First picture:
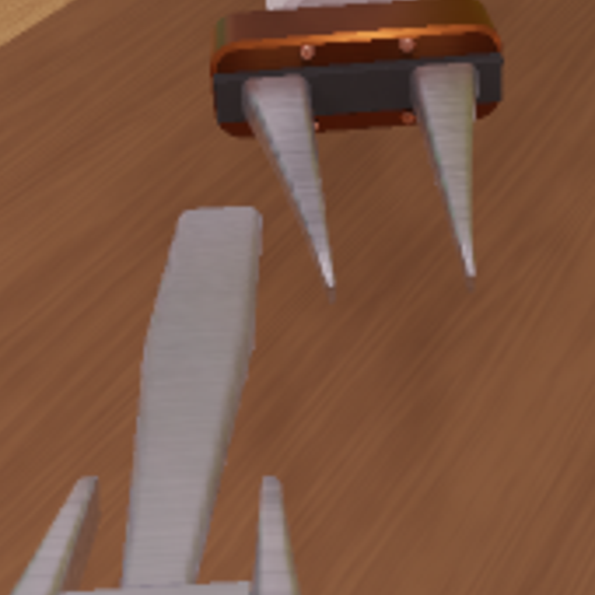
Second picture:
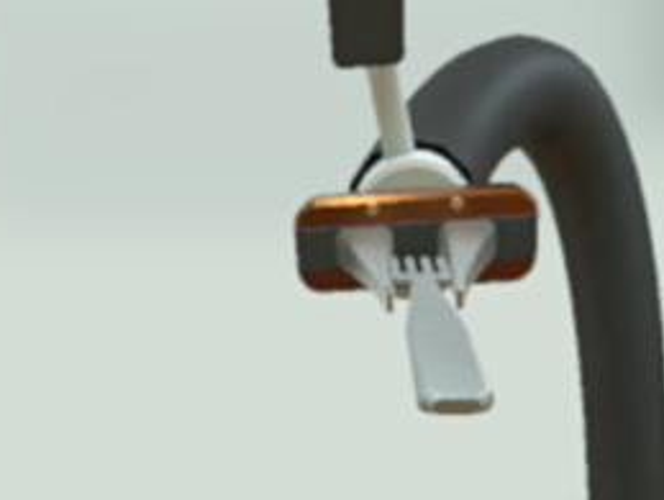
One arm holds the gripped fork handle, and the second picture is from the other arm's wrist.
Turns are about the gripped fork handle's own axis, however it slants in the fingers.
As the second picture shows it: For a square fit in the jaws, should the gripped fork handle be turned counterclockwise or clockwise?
Counterclockwise

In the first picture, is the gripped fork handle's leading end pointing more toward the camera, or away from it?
Away
